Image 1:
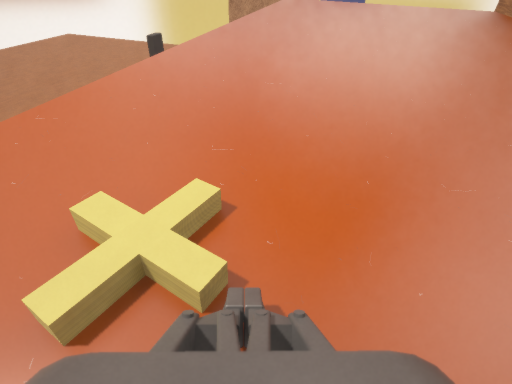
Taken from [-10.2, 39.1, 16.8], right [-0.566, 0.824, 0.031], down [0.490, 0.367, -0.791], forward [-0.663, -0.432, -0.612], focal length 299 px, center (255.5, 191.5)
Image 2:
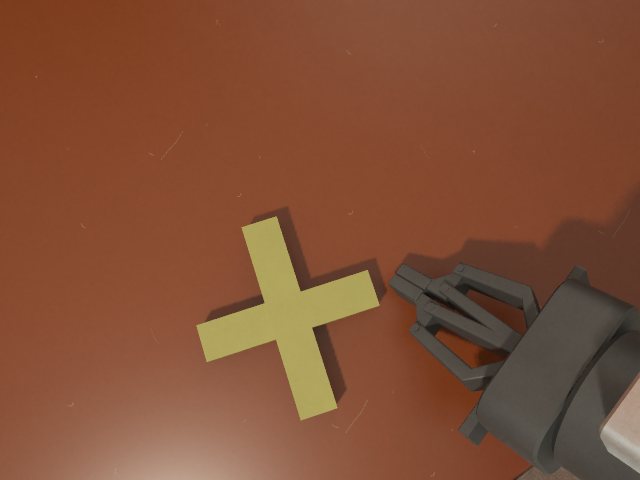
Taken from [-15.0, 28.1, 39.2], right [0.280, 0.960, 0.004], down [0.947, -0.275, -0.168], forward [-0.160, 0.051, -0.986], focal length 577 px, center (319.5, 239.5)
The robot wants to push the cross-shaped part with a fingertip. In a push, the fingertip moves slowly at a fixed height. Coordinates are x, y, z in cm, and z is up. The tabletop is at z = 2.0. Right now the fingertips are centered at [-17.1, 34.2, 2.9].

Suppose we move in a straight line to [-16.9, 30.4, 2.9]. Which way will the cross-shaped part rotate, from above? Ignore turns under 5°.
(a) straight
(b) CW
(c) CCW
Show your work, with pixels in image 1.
The push goes from [244, 305] to [187, 271].
In image 1, it goes mostly left.
The center of mass is at [144, 243].
The push's line passes through the center of mass.
Pushing left, through the center of mass, slides it with almost no turn.
Answer: a
